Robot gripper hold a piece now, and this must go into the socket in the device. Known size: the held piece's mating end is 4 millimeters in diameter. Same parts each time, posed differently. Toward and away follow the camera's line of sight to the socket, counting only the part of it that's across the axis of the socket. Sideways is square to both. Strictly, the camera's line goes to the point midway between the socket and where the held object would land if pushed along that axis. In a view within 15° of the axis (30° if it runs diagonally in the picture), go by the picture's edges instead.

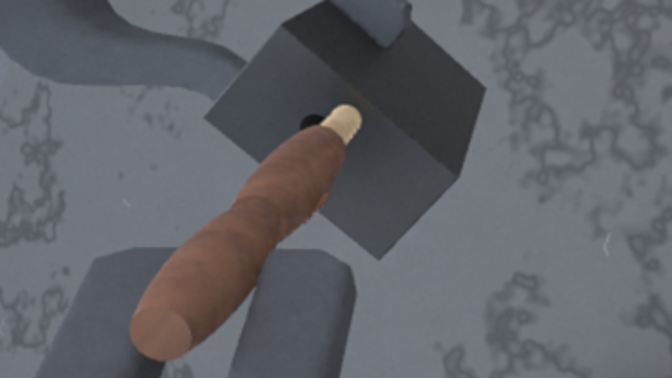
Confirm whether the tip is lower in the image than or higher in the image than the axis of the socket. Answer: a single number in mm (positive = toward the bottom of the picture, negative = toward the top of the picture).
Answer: -2.2

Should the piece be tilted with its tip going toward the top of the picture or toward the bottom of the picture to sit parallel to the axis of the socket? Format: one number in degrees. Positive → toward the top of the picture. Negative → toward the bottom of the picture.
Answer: -1

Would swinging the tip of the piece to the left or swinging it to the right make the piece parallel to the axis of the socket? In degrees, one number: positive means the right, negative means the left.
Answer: -2

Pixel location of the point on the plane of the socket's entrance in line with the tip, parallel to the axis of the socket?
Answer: (350, 114)

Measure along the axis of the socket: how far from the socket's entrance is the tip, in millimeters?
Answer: 1.8 mm

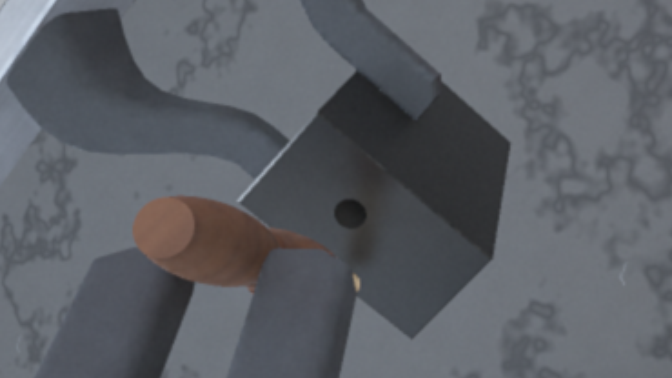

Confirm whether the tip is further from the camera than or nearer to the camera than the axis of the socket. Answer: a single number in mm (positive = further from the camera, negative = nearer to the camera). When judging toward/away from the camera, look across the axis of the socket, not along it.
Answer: 8.1

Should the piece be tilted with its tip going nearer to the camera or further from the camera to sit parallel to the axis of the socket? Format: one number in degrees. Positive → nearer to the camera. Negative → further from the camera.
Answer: 27

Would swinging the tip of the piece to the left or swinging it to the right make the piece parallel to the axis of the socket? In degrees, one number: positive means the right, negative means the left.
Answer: -15

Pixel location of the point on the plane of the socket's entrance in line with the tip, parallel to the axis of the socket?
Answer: (352, 273)

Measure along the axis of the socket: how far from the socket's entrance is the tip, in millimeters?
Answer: 4.0 mm

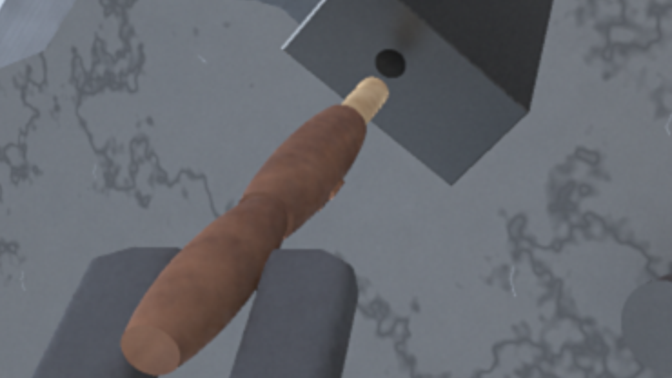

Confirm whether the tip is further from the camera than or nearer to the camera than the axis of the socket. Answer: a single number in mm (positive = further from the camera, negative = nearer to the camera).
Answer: 0.2

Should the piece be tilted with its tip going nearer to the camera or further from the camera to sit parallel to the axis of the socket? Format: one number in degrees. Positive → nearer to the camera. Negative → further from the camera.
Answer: 2

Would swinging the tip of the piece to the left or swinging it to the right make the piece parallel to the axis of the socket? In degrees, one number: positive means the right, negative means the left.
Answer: -4

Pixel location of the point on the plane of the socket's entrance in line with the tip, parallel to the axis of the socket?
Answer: (389, 65)

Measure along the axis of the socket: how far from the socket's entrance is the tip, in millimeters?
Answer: 8.4 mm

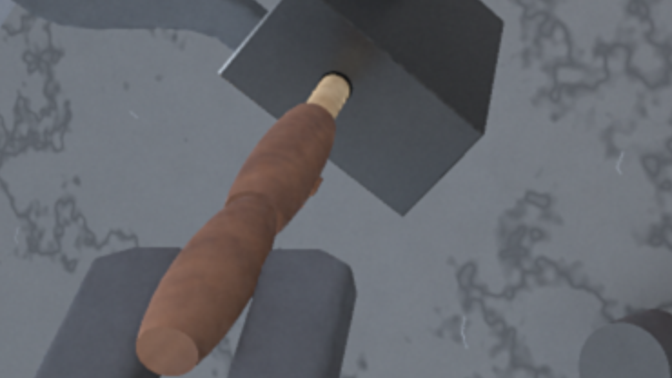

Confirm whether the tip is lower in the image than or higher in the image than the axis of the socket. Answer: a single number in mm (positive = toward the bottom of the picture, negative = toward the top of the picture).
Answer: 0.0

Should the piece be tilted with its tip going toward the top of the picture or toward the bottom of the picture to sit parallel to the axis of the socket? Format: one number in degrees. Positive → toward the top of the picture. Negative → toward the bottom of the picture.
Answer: 0

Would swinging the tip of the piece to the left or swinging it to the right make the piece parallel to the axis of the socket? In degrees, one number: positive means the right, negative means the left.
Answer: 0

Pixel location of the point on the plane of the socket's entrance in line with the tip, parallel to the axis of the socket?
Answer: (335, 87)

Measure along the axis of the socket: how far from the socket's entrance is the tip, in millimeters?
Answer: 0.2 mm

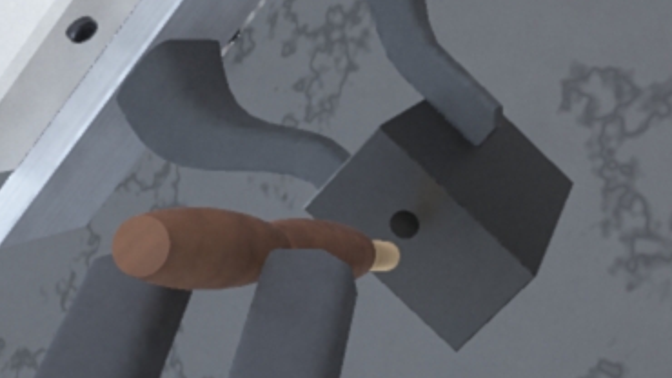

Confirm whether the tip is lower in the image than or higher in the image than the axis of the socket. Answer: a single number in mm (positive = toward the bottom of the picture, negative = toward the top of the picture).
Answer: 1.9

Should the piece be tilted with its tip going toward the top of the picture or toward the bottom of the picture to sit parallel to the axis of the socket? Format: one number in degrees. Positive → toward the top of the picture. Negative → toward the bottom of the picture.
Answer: 20

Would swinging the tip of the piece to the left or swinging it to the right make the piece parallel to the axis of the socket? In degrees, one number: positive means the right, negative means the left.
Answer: -1

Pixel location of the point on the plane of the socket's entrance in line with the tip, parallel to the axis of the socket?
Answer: (404, 237)

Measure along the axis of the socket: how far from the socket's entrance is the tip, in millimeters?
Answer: 8.6 mm

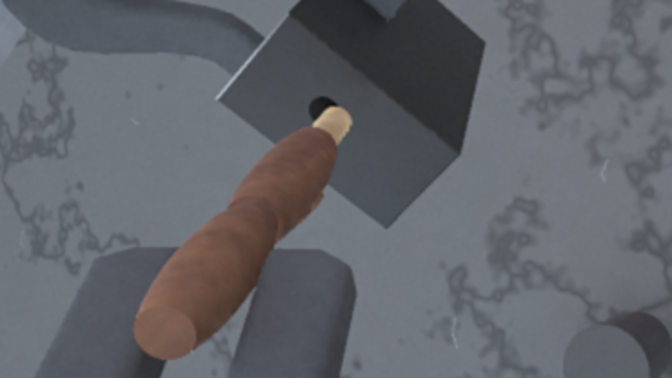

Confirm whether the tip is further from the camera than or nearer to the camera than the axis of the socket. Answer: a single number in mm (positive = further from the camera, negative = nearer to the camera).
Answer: -4.4

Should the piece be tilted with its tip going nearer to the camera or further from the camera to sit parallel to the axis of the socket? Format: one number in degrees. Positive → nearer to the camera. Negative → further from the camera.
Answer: 5

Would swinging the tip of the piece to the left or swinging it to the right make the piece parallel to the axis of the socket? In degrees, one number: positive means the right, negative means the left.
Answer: -3

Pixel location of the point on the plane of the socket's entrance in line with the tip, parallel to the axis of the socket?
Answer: (351, 95)

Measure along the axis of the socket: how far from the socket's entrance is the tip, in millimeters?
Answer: 9.2 mm

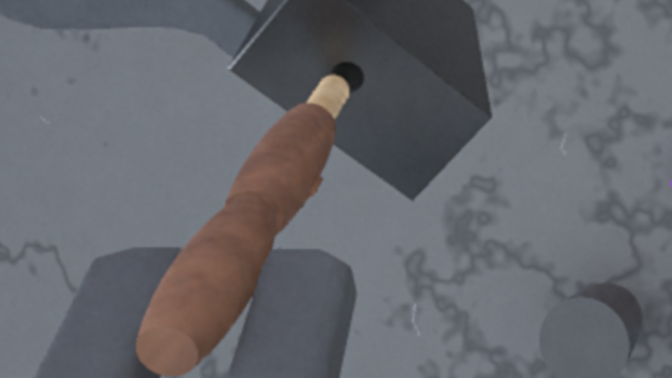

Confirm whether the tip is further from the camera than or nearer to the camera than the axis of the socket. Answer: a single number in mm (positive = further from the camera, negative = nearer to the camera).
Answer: 0.7

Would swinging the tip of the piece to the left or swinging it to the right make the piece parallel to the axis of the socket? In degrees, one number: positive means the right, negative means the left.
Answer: -7

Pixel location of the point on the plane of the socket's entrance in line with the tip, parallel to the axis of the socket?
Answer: (337, 79)

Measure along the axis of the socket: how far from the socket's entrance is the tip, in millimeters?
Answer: 3.0 mm

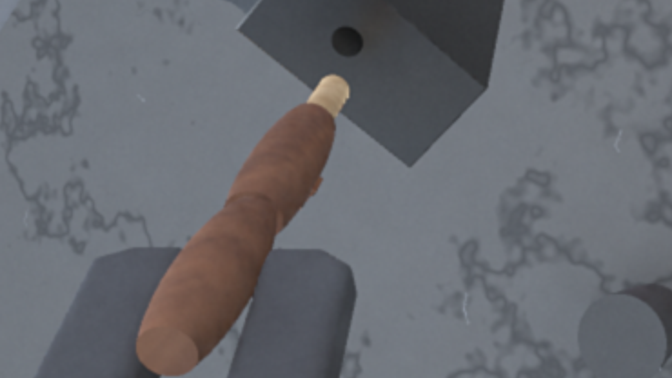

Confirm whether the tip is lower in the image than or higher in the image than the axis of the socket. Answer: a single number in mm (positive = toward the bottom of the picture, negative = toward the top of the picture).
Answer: 3.5

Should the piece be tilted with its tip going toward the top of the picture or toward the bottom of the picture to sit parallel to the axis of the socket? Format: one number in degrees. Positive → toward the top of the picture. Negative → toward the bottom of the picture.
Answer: 0

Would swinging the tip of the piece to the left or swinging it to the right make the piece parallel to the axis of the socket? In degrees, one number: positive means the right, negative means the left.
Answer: 0

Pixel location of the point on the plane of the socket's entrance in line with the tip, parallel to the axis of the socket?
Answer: (349, 64)

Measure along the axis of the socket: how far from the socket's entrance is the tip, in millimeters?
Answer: 9.4 mm
